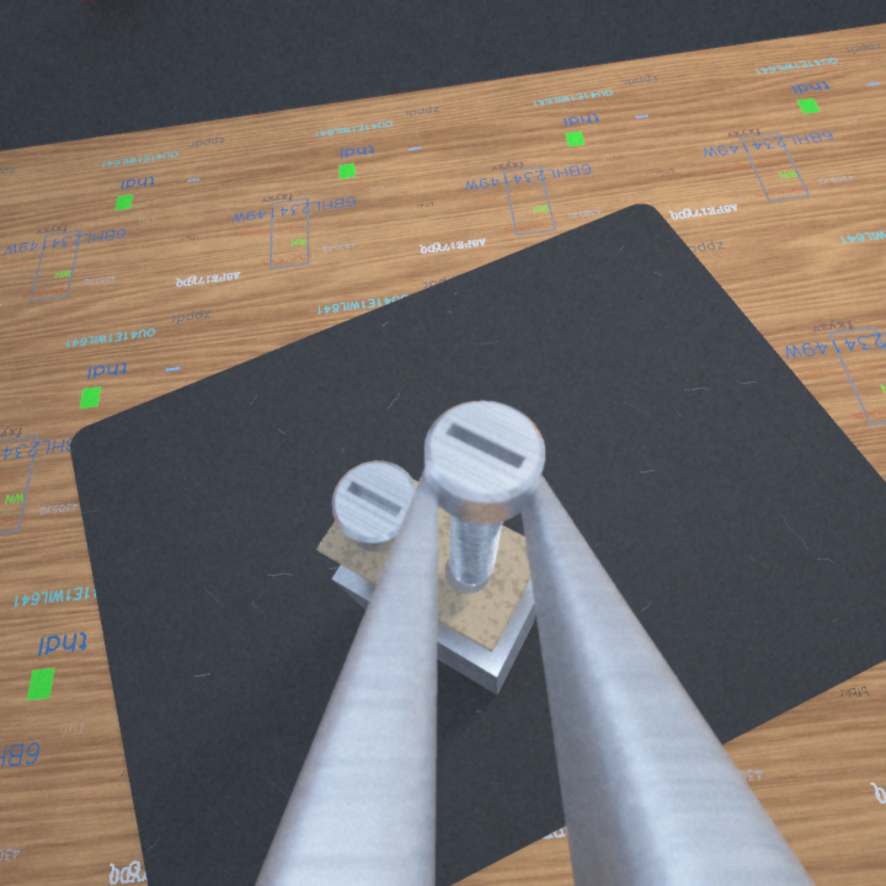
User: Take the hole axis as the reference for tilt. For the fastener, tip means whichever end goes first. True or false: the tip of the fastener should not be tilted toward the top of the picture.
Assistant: False
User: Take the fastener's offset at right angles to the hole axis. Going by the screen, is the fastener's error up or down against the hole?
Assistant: The error is down on the screen.
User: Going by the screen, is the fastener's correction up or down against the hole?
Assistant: The correction is up on the screen.
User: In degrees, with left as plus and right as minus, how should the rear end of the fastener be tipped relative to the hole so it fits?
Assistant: +5°
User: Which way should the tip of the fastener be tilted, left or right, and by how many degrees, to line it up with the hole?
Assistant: Right, 5 degrees
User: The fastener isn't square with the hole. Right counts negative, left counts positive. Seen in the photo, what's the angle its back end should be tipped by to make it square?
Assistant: 5°
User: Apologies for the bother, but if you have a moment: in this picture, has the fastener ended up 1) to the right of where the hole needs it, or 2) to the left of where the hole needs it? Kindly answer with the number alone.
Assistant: 1
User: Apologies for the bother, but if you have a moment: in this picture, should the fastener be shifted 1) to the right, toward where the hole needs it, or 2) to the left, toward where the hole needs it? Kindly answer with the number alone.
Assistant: 2
